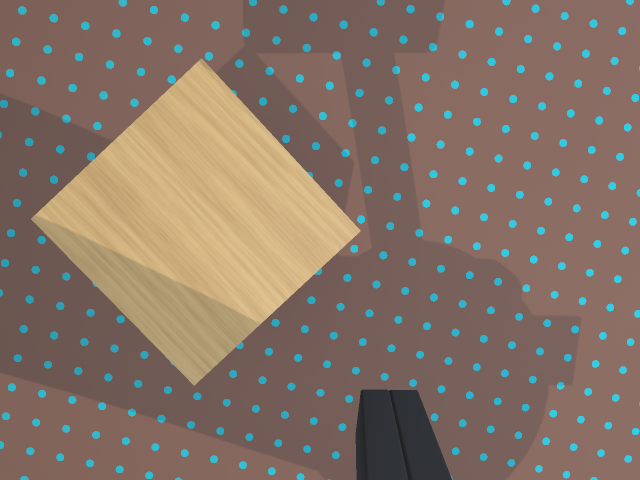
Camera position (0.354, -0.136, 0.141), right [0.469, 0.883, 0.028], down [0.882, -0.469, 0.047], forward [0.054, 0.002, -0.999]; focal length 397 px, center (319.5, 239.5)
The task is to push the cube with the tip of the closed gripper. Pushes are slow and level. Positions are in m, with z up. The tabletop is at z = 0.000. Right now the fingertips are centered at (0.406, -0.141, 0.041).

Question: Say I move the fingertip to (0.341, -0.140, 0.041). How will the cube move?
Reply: It slides, and turns counterclockwise by about 40° (seen from above).
